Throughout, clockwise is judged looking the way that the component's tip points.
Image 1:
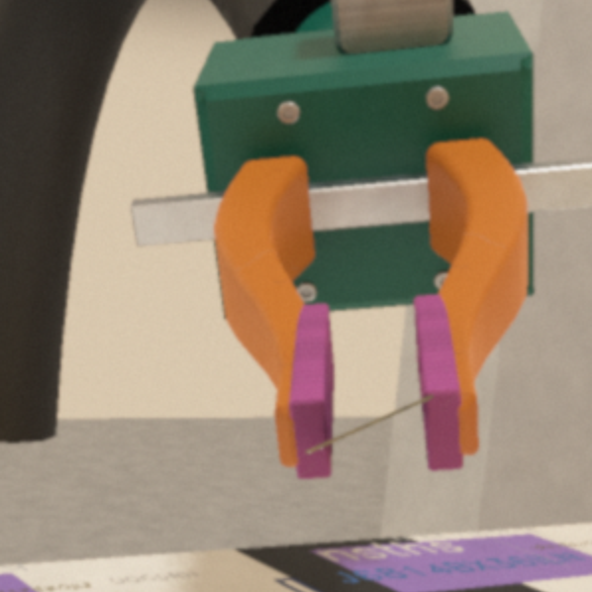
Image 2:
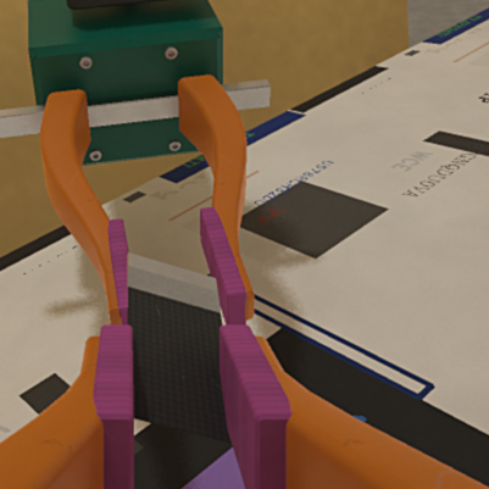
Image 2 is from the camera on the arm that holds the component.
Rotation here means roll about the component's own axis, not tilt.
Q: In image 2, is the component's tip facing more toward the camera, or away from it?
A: Away
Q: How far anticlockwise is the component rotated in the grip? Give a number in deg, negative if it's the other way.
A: -20
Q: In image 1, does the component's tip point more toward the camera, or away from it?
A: Toward
